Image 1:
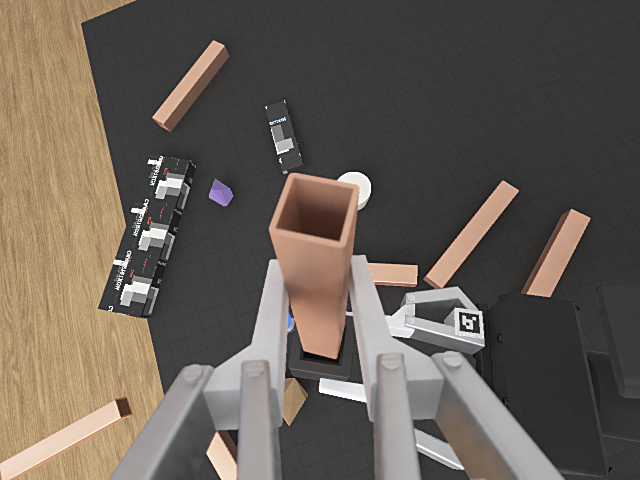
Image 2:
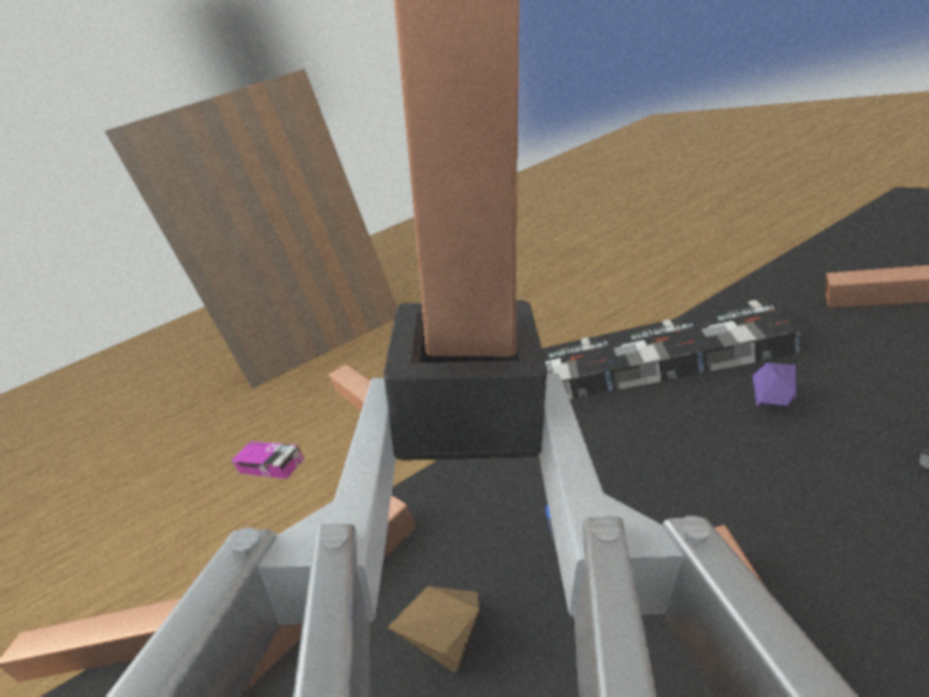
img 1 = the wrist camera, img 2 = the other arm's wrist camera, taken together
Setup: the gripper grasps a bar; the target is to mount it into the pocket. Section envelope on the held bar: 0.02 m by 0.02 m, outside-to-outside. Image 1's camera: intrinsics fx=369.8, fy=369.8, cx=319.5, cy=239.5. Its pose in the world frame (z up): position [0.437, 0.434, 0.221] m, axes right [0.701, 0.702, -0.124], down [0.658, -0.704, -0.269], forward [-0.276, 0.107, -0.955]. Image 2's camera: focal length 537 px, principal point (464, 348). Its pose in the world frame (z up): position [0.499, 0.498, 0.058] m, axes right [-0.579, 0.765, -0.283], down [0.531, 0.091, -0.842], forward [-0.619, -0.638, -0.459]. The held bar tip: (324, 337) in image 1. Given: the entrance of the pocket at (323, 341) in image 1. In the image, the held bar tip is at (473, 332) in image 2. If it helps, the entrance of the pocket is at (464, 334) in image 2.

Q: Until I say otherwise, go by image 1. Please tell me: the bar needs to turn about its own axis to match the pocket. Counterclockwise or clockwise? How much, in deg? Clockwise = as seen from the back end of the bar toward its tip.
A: 5.6° counterclockwise
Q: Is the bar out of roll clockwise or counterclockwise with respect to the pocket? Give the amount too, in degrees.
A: 5.6° clockwise
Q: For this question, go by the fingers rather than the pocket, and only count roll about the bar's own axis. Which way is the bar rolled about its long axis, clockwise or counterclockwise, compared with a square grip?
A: clockwise
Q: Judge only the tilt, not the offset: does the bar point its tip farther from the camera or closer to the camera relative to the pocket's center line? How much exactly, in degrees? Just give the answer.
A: 1.1° farther
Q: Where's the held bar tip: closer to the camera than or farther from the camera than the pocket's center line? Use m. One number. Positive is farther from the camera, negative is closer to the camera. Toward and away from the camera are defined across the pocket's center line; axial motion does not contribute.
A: 0.0021
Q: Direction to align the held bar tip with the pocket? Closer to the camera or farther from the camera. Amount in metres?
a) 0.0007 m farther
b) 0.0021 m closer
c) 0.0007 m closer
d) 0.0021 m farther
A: b
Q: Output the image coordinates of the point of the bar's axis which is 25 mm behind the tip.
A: (323, 325)
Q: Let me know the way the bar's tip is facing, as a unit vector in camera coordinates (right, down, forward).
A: [0.03, 0.49, 0.87]
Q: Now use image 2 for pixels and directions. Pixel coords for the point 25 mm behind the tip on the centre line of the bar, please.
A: (469, 231)
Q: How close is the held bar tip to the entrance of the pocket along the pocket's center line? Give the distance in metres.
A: 0.0004 m
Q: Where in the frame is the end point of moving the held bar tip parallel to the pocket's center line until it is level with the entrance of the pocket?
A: (473, 334)
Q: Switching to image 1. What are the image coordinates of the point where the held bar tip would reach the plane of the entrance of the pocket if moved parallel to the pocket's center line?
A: (324, 337)
